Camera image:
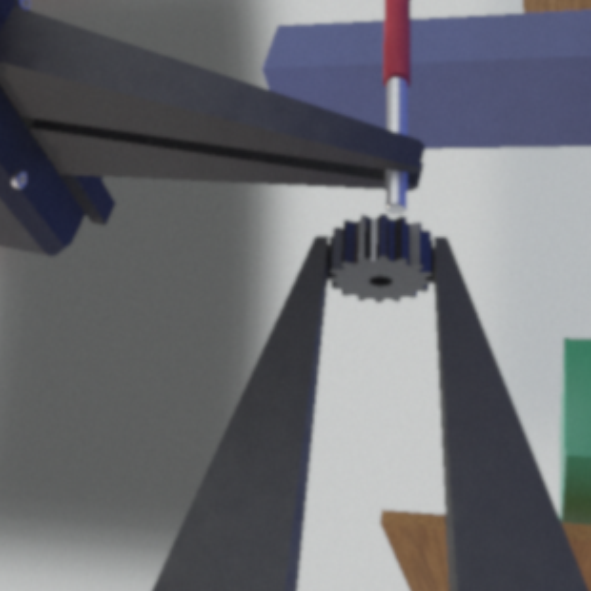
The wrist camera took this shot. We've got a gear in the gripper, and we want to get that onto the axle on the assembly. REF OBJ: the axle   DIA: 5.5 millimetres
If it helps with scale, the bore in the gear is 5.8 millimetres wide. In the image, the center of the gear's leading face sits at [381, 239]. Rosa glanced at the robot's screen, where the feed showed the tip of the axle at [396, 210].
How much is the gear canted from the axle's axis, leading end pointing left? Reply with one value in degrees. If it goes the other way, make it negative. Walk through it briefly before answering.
Leading end at [381, 239]
10 mm back along its center line: [380, 276]
If it were straight, that would be at [380, 276]
The difference has a component of 0.0 px right
At about 4.25 px/mm, that's 0.0 / 4.25 = 0.0 mm
Its back end leans asin(0.0 / 10) = 0° that way
=> 0
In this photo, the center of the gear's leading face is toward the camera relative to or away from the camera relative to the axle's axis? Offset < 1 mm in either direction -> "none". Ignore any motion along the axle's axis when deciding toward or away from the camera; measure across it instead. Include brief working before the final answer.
Leading end at [381, 239], axle at [396, 210]
Gap along the axis ≈ 9.7 mm
Pushed straight on, it lands at [381, 205]
Its miss has a component of 4.8 px toward the camera
Scale that way ≈ 2.08 px/mm
Offset = 4.8 / 2.08 = 2.3 mm
=> toward
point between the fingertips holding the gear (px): [381, 246]
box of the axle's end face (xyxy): [385, 204, 407, 215]
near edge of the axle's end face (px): [396, 204]
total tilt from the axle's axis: 0 deg
